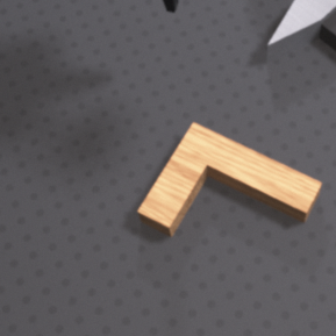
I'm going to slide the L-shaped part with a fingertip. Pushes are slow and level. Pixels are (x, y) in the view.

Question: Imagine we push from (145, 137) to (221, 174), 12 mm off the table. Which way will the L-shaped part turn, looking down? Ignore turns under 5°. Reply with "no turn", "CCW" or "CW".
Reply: no turn

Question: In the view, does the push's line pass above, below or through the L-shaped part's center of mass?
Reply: Through it

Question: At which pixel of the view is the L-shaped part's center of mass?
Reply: (223, 179)

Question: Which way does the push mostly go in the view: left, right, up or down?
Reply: right
